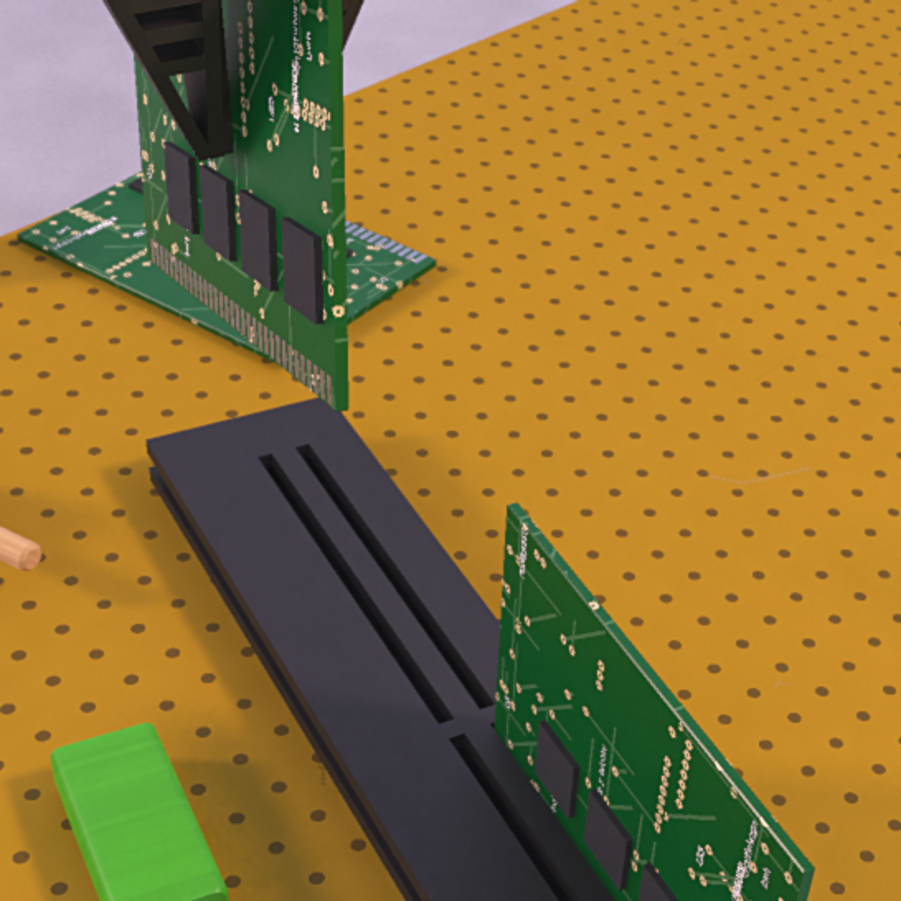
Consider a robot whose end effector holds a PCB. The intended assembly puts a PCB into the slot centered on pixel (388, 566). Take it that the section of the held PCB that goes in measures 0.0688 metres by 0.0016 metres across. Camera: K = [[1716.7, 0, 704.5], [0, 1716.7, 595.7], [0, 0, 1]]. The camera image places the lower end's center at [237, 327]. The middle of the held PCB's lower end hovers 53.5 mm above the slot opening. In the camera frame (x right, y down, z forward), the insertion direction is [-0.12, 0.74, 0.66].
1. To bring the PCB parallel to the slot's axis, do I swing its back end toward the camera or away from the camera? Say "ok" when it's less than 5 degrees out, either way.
toward

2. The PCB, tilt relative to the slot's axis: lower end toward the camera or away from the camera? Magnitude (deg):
16 degrees toward

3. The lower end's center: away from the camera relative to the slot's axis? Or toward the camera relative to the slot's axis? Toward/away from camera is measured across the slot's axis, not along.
toward

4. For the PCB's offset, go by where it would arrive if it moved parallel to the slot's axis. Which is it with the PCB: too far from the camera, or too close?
Too close to the camera, 11.4 mm.

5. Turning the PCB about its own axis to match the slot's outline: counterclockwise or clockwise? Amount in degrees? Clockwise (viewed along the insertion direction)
0 degrees

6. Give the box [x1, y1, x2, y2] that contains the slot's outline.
[295, 445, 494, 708]

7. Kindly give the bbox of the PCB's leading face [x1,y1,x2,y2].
[150, 262, 344, 409]

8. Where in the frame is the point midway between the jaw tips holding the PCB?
[245, 137]

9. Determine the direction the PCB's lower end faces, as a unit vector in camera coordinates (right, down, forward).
[-0.07, 0.89, 0.44]

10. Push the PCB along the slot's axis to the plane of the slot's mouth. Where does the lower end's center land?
[258, 619]
